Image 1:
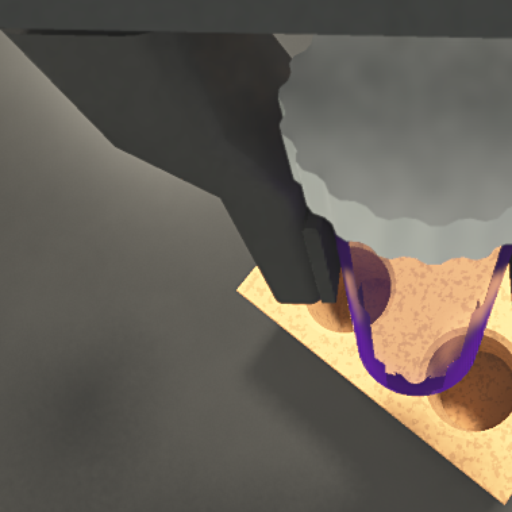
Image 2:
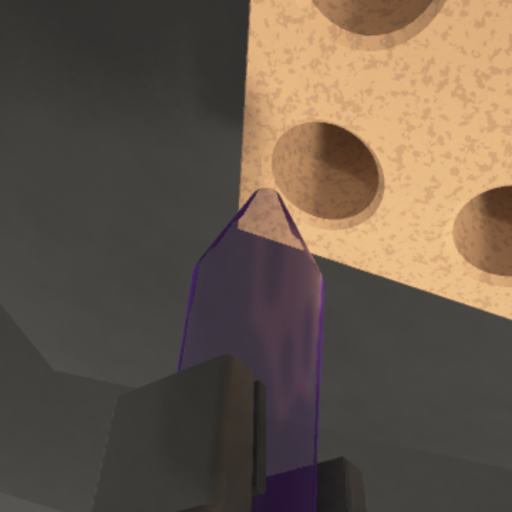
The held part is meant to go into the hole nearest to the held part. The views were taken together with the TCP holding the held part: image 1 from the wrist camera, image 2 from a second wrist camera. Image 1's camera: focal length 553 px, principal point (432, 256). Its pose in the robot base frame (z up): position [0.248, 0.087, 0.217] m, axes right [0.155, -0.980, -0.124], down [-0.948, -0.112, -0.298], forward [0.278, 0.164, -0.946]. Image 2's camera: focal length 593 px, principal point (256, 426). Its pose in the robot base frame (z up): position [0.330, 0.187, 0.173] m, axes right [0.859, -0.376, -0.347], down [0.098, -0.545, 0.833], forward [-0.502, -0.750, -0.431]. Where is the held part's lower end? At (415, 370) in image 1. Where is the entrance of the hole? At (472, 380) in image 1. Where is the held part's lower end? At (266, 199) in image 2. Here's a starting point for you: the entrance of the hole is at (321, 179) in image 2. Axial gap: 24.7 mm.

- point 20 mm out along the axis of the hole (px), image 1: (468, 374)
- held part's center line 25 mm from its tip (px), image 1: (417, 335)
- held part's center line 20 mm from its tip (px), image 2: (259, 268)
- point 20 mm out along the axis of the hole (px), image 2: (297, 231)
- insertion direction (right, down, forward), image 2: [0.35, -0.83, 0.43]
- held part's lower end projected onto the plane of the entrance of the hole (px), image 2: (300, 132)
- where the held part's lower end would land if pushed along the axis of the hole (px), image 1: (427, 378)

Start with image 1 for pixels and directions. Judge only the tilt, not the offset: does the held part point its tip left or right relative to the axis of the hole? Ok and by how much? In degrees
10° left

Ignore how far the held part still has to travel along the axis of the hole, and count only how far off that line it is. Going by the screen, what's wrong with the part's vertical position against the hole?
It's high

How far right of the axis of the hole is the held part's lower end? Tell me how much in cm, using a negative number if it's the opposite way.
-1.36

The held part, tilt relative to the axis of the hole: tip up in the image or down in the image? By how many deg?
12° down
